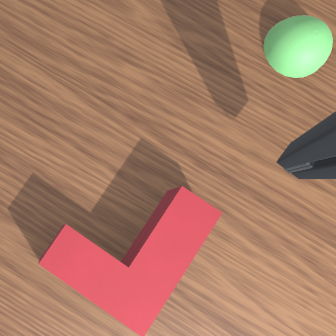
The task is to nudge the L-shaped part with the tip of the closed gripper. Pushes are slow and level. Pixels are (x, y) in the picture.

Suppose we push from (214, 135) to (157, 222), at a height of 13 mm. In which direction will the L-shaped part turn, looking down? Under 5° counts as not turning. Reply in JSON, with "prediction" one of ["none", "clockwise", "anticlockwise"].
{"prediction": "none"}
